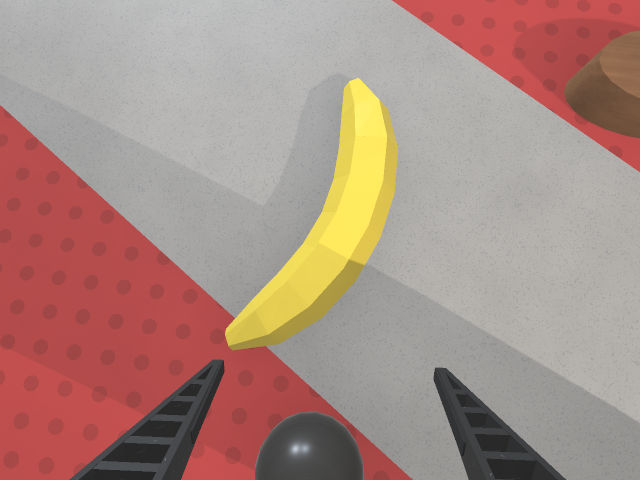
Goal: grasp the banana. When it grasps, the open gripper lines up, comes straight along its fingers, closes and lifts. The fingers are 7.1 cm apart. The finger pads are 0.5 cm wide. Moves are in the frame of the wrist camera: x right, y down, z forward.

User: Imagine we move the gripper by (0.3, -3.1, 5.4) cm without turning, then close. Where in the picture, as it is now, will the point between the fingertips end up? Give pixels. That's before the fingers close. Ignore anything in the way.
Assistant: (332, 266)

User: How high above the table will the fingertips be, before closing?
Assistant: 2.8 cm

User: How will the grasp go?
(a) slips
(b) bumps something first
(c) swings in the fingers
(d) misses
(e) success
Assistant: a
